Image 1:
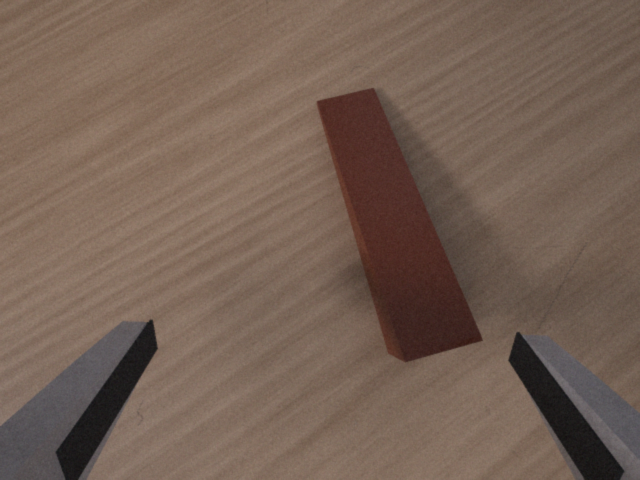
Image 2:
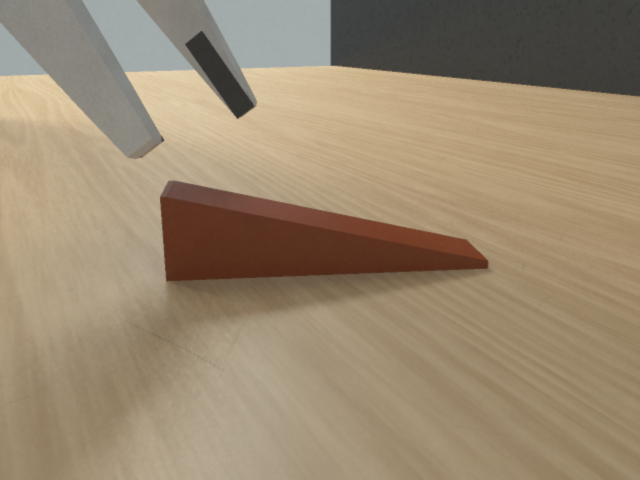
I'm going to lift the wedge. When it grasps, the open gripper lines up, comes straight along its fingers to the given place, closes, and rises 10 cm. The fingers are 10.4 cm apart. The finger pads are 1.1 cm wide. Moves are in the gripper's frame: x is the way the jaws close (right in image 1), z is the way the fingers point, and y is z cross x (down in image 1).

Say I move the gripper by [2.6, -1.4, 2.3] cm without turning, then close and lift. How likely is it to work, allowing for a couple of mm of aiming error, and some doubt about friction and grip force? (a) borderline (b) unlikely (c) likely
b

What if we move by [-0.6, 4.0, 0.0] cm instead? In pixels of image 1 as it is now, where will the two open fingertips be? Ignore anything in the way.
[154, 430] and [466, 440]

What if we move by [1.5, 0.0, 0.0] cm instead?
[207, 335] and [563, 347]

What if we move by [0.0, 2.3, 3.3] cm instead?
[198, 327] and [460, 336]

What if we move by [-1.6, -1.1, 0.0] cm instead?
[91, 300] and [462, 313]

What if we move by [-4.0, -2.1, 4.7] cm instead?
[93, 209] and [365, 218]

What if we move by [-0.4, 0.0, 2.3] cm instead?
[172, 291] and [471, 301]
